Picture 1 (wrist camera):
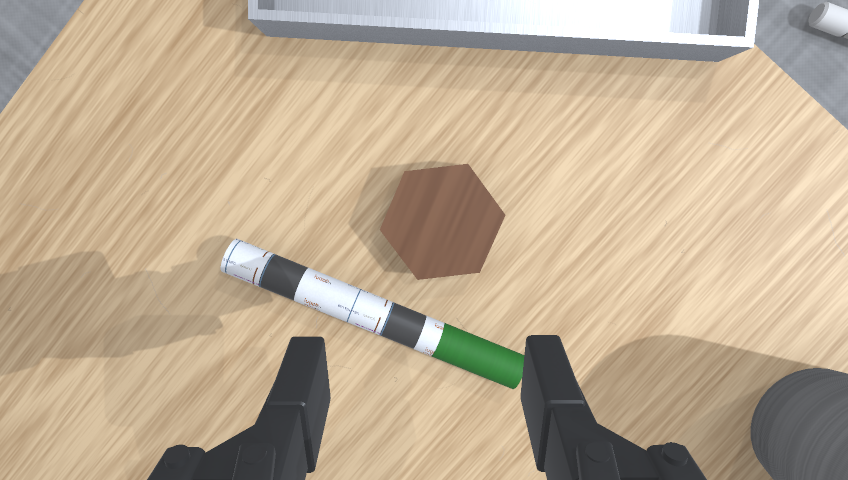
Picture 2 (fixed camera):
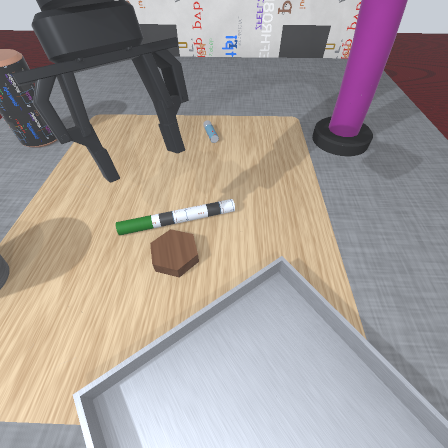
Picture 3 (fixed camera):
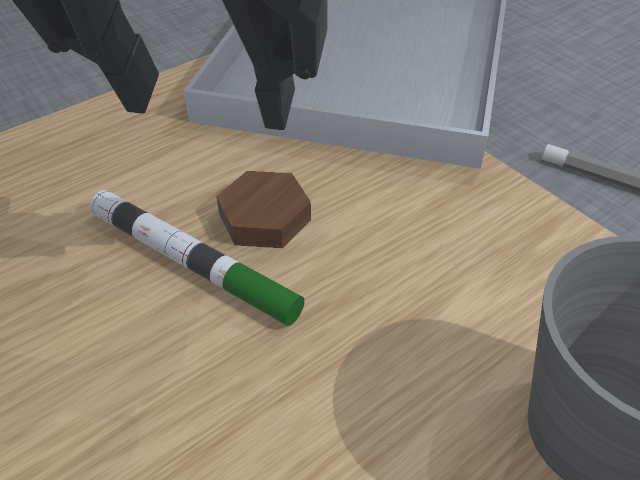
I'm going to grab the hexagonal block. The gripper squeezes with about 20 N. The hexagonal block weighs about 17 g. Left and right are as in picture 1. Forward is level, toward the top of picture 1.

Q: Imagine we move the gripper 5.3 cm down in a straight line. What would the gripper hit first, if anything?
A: Nothing
